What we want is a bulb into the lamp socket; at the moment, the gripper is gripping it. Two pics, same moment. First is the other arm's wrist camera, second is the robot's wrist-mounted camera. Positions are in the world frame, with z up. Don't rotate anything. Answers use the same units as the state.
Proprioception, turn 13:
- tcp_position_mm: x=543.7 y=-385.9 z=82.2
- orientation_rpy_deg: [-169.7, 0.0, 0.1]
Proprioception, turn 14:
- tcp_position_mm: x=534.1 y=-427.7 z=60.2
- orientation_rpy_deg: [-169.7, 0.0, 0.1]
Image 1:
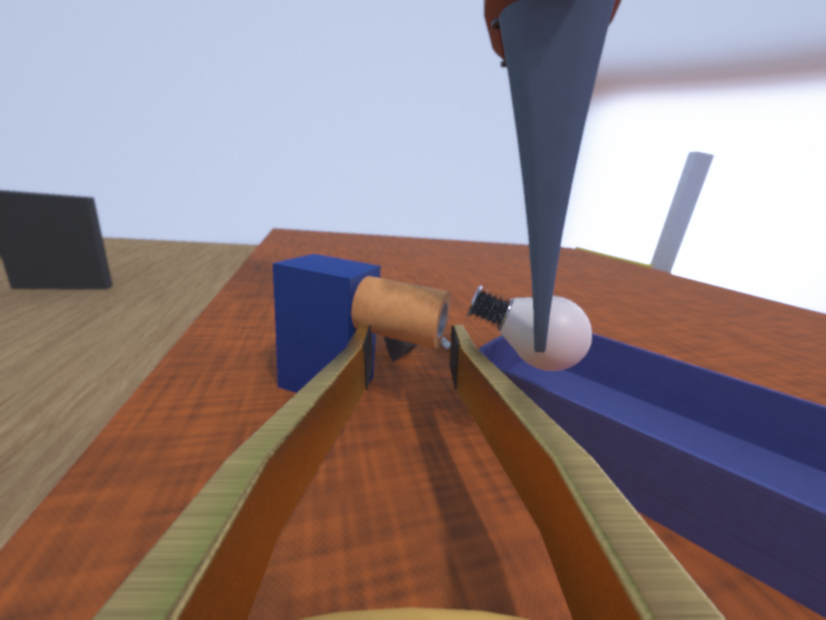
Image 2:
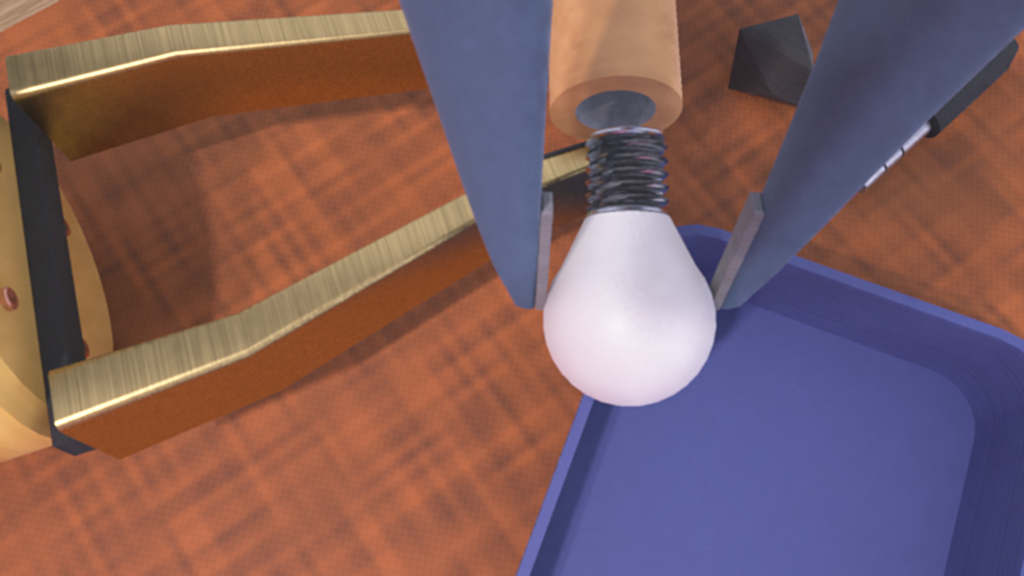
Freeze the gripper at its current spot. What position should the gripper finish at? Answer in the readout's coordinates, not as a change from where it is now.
x=534.1 y=-427.7 z=60.2
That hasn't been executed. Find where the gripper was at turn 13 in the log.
x=543.7 y=-385.9 z=82.2
